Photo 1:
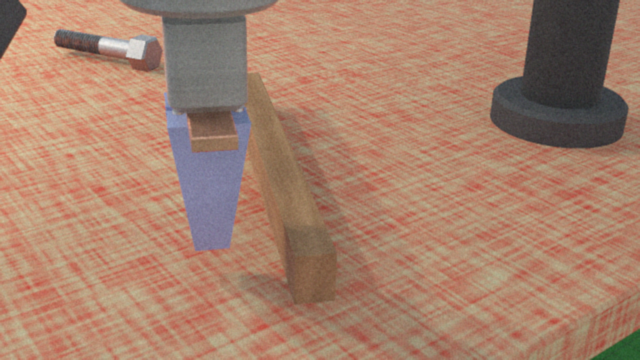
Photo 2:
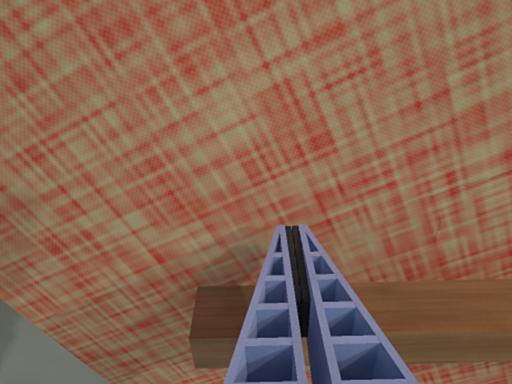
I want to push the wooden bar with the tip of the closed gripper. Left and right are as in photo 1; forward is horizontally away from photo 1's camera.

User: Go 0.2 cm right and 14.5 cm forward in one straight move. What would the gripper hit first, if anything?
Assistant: The wooden bar
